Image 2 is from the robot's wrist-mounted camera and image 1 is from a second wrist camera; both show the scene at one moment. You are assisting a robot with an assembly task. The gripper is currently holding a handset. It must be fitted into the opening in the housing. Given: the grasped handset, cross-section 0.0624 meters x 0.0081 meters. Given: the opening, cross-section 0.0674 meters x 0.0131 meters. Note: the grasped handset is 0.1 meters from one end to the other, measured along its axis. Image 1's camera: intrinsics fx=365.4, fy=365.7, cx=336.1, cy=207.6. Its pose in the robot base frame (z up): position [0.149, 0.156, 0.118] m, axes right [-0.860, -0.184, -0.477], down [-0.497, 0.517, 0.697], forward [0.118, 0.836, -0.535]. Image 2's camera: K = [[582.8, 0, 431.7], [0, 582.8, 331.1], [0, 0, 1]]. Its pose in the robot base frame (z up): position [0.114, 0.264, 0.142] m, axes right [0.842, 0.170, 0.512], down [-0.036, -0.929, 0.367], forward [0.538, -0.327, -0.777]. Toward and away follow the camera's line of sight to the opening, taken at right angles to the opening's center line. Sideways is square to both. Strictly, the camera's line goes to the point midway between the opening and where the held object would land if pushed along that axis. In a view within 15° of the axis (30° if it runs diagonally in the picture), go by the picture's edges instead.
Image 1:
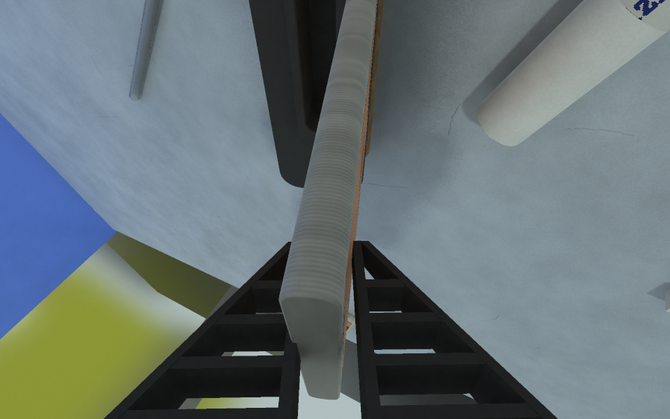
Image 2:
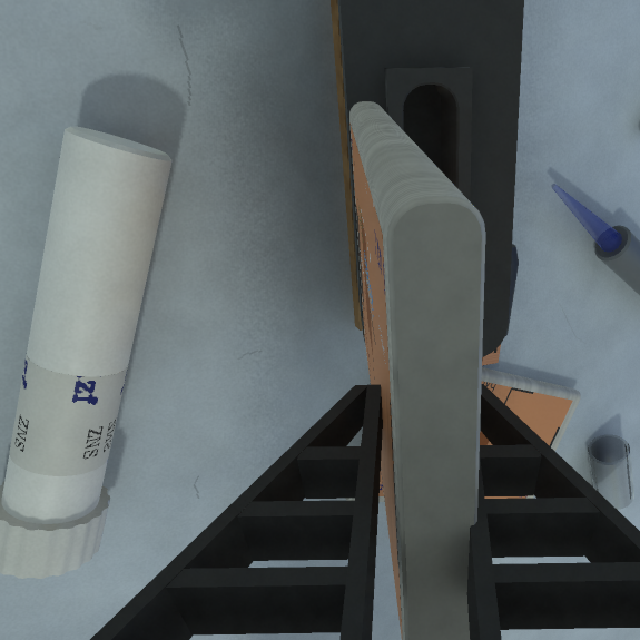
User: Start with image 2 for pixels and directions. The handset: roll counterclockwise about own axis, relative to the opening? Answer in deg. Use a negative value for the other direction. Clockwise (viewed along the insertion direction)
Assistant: 0

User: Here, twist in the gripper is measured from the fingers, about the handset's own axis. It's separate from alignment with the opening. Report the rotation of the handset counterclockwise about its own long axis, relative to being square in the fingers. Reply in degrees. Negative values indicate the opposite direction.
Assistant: 1

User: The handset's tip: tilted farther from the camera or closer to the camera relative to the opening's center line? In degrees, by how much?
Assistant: 0°
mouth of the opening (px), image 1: (318, 61)
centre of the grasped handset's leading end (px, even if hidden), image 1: (360, 66)
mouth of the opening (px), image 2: (431, 224)
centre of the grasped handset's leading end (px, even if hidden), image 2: (373, 232)
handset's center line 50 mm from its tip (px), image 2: (392, 310)
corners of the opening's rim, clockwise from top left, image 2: (402, 86), (457, 85), (455, 337), (410, 341)
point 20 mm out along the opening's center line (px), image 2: (445, 247)
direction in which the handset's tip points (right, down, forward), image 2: [-0.16, -0.43, 0.89]
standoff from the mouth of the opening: 2.7 mm
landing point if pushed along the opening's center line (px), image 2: (372, 230)
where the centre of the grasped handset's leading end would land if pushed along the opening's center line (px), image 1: (360, 62)

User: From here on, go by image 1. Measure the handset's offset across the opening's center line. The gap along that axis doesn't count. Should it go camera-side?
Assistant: No.

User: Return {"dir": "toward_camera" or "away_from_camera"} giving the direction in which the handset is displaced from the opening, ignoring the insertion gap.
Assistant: {"dir": "toward_camera"}
